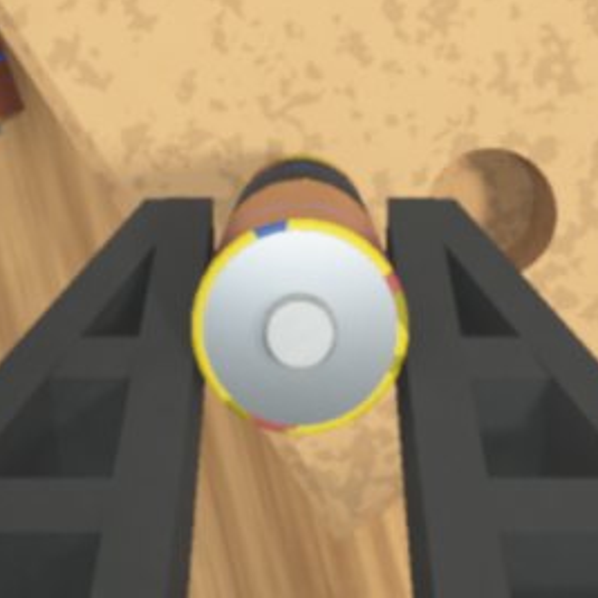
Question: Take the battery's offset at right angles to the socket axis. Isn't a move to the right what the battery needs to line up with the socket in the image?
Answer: Yes
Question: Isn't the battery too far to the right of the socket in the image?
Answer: No
